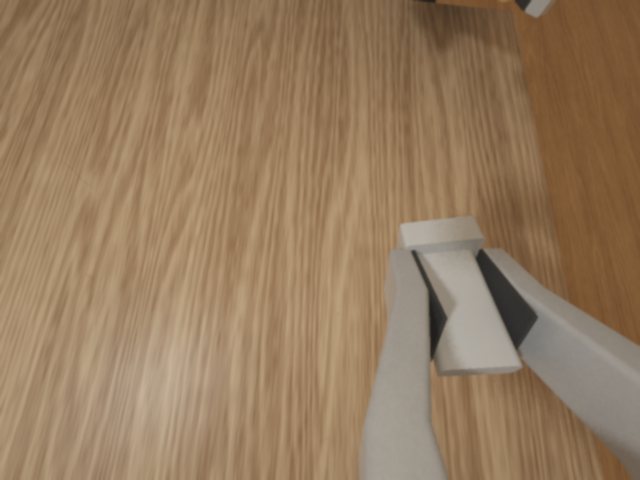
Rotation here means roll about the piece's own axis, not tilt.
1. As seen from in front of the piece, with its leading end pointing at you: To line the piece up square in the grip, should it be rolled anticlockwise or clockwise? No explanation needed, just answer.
Anticlockwise
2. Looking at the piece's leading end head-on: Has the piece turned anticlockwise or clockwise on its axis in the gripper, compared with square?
Clockwise
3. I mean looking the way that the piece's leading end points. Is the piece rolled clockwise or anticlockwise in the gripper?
Anticlockwise
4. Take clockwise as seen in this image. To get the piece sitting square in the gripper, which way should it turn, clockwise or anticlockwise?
Clockwise
